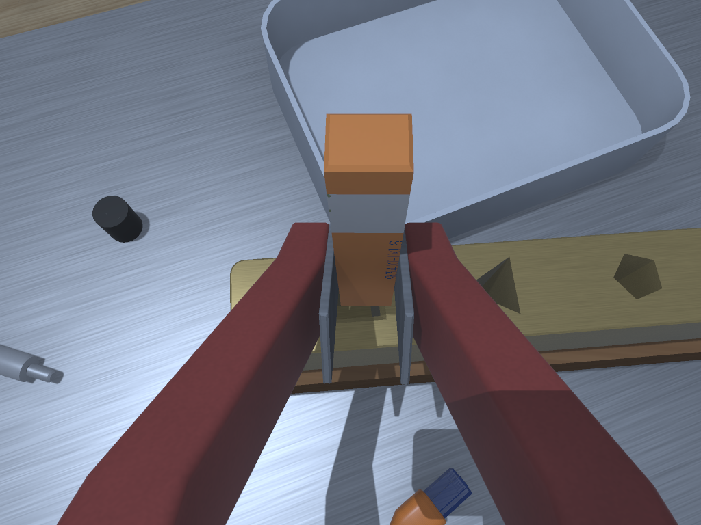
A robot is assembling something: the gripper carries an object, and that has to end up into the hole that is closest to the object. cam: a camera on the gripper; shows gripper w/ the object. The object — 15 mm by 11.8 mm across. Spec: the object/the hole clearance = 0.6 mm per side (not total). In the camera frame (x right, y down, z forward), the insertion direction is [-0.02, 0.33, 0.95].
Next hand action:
Swing the object's tail end 3° right and 3° to the near side, pivoting on its leading end. Twist it 6° counterclockwise, as seen from its tail end. Move the object 3.4 mm left and 0.6 mm to the near side. Then push it straight in.
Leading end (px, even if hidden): (365, 288)
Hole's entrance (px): (353, 296)
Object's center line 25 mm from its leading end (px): (366, 256)
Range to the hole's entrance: 16.8 cm
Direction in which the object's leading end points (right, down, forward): [0.02, 0.38, 0.93]
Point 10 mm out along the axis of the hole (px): (354, 288)
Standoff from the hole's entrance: 9.7 mm
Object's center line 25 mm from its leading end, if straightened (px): (370, 261)
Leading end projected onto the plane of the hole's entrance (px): (364, 296)
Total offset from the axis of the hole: 3.4 mm
